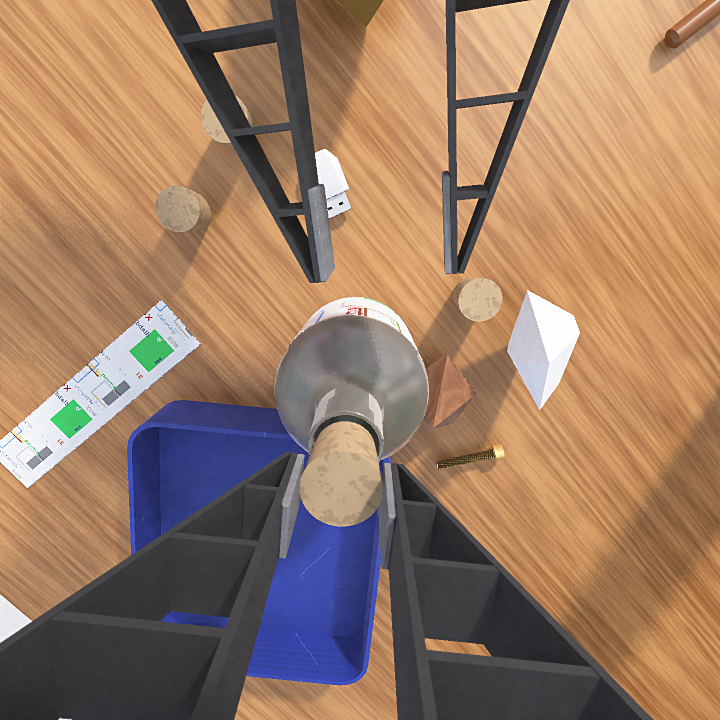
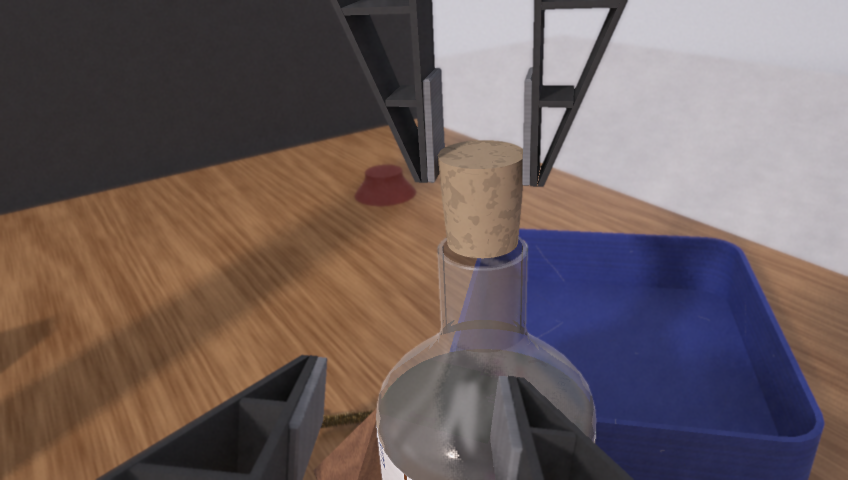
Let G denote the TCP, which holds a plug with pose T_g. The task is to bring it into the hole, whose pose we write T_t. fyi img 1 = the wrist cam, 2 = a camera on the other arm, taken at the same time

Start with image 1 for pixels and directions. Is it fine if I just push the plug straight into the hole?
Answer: Yes. It's lined up and straight, so push it straight in.
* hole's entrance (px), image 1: [345, 446]
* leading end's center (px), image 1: [345, 449]
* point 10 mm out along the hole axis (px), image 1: [344, 461]
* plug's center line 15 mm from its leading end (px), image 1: [342, 472]
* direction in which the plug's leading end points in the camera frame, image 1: [0.03, -0.25, 0.97]
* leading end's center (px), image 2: [482, 241]
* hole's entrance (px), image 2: [482, 247]
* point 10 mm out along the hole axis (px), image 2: [481, 212]
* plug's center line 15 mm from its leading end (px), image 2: [481, 188]
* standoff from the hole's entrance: 1.6 mm
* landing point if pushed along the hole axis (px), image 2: [482, 246]
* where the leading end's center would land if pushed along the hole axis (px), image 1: [345, 447]
